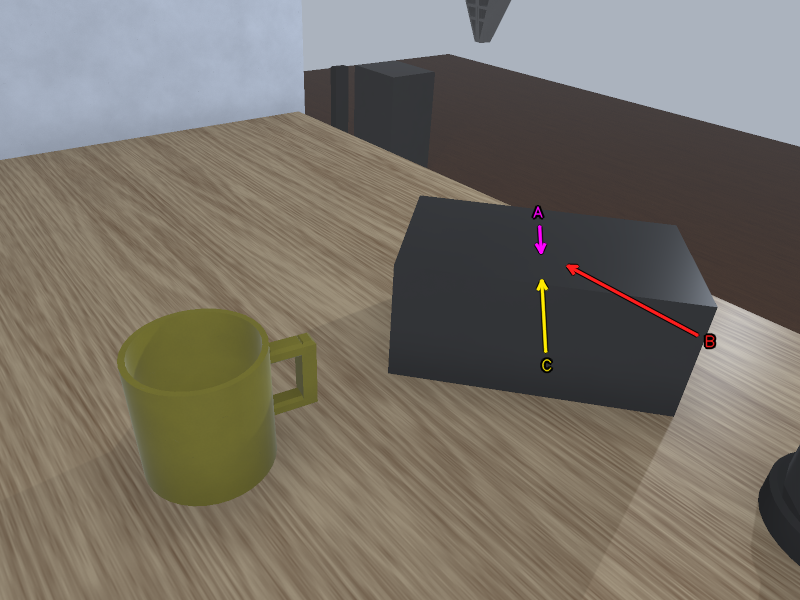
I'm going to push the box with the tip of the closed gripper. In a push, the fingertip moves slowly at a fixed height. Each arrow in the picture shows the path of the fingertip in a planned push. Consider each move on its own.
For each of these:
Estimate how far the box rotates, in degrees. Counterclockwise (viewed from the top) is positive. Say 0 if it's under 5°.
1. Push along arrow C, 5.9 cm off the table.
0
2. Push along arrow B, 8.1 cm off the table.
13
